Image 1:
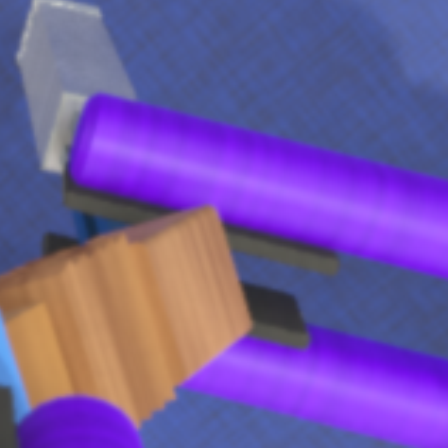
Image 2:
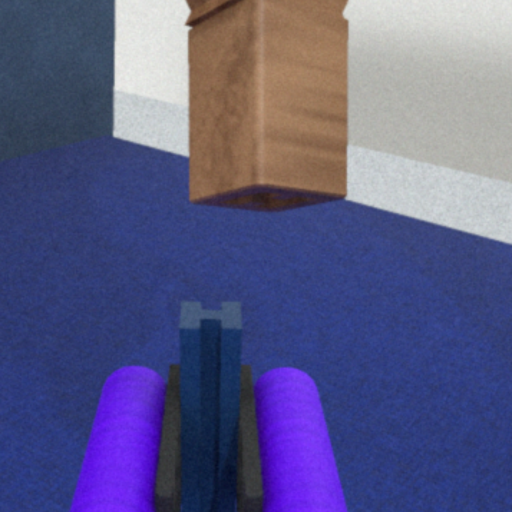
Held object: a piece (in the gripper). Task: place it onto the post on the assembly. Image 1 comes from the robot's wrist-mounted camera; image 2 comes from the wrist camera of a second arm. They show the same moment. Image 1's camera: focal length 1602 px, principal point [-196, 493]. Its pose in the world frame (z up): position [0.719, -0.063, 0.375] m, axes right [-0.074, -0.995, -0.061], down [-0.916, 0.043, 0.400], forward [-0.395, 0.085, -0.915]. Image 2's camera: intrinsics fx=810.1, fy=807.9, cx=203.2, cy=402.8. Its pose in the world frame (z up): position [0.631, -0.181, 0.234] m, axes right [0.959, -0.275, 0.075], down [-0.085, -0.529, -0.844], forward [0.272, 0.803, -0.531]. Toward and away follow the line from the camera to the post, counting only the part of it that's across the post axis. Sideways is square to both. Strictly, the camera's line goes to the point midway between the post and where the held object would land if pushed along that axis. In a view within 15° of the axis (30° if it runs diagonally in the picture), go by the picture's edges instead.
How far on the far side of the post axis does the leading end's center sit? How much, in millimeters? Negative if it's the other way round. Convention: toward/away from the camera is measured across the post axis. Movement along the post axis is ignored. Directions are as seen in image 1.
-6
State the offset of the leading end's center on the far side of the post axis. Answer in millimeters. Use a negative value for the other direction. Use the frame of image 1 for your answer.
-6
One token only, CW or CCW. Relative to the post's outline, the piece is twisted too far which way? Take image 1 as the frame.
CCW
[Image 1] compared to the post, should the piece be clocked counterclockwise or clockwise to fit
clockwise
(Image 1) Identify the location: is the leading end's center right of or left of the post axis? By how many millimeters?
right, 4 mm
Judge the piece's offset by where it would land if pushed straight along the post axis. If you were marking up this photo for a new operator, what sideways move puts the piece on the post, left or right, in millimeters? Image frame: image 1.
Left, 4 mm
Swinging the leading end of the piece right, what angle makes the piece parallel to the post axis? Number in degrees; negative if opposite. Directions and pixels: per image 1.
-23
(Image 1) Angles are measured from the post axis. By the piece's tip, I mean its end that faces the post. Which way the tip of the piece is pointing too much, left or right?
It points too much to the right.
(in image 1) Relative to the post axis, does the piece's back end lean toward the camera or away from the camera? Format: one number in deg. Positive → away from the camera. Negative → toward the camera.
-16
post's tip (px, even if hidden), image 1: [139, 291]
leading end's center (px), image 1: [172, 283]
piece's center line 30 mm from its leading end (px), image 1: [63, 352]
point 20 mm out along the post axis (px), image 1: [159, 355]
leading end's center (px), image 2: [267, 200]
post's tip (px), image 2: [210, 314]
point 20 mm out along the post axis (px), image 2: [212, 166]
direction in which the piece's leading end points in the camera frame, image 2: [0.01, 1.00, 0.08]
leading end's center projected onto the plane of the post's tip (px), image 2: [261, 314]
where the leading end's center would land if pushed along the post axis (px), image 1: [155, 237]
